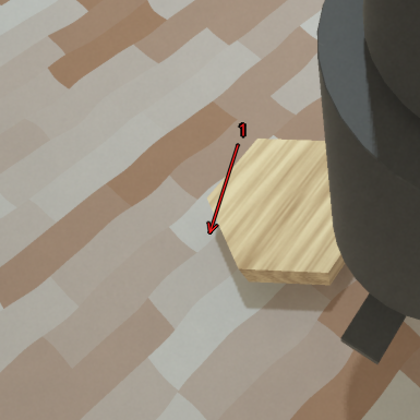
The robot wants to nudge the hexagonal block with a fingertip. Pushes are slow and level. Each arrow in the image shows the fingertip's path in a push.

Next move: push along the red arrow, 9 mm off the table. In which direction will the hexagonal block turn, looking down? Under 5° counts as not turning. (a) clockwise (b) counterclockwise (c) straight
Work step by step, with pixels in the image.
The push goes from (237, 144) to (209, 232).
In the image, it goes mostly down.
The center of mass is at (293, 210).
The push's line passes left of the center of mass.
Pushing down, left of the center of mass, turns it counterclockwise.
Answer: b
